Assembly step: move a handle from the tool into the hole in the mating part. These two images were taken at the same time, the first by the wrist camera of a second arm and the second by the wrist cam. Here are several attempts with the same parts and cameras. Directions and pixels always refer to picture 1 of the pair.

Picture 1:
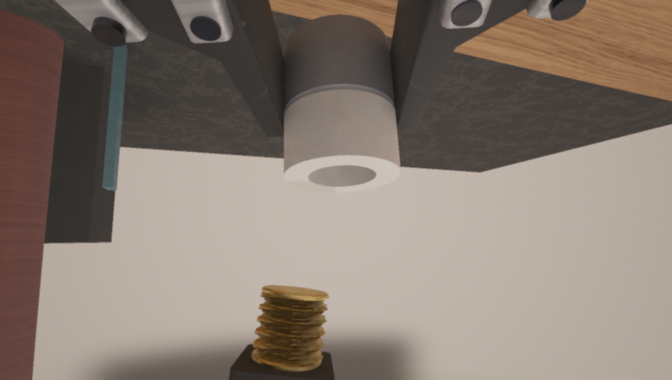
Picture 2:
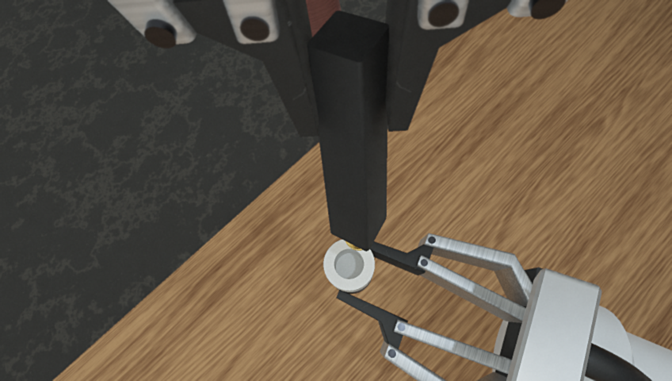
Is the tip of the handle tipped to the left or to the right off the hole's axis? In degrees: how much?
right, 8°
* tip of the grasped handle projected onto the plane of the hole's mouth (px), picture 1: (295, 176)
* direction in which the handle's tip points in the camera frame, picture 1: [0.12, -0.97, 0.20]

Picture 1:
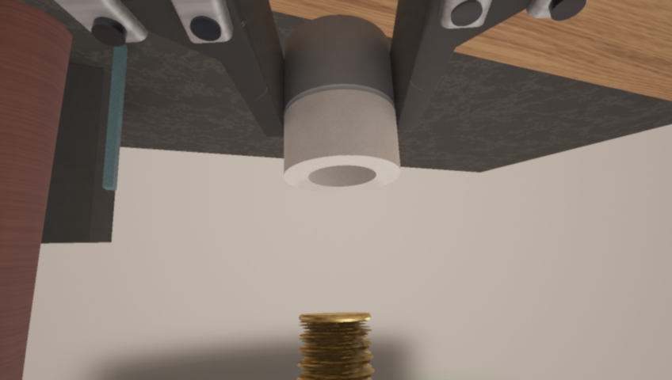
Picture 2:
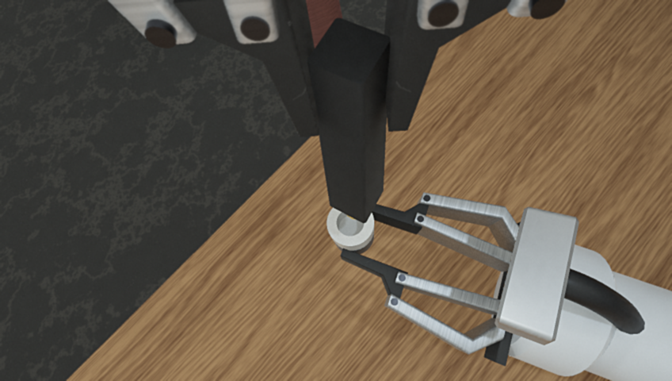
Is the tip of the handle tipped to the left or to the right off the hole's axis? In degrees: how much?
right, 1°
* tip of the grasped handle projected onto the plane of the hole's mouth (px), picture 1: (330, 170)
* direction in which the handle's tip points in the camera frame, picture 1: [-0.02, -0.95, 0.31]

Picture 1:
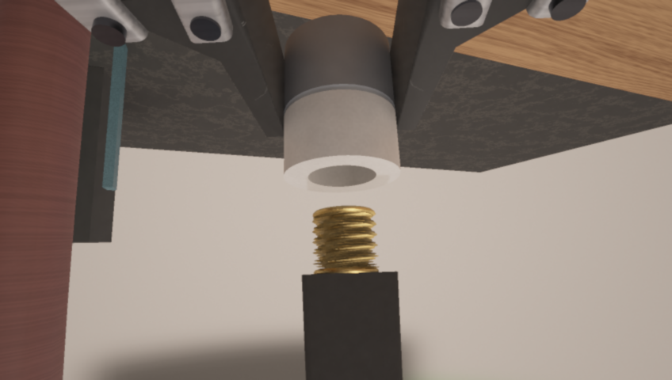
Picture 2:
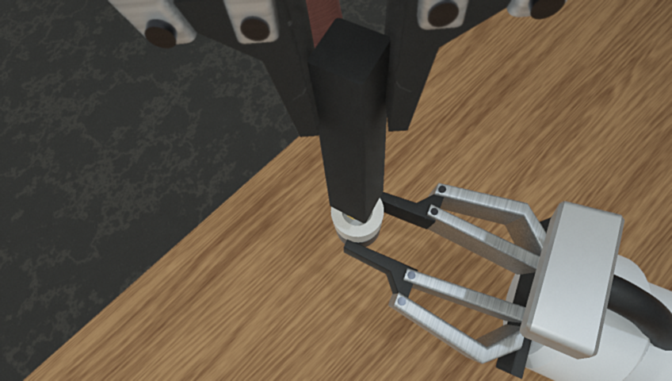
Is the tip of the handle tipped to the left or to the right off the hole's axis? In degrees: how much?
0°
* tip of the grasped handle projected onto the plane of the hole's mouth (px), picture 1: (342, 177)
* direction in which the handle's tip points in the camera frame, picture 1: [-0.04, -0.96, 0.28]
